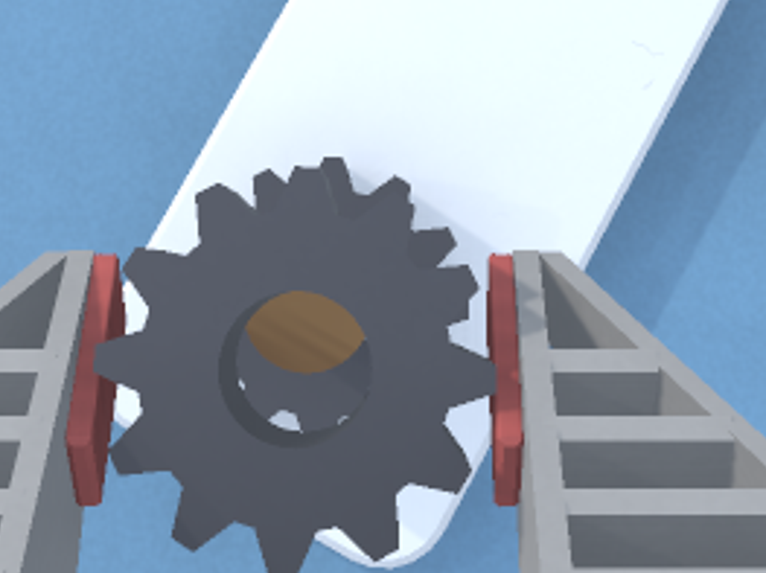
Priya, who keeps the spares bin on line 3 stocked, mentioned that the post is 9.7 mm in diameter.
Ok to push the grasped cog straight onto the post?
No. Move the grasped cog 3.8 mm up in the image. Then guide it straight on.
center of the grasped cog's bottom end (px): x=305, y=360
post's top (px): x=307, y=307
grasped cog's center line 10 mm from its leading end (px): x=298, y=366
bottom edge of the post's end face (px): x=306, y=373

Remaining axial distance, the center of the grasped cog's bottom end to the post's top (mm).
Unclear from nearly end-on: about 0 to 7 mm. A side view would settle it.
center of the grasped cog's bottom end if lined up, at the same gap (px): x=306, y=307
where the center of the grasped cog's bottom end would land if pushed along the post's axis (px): x=306, y=359
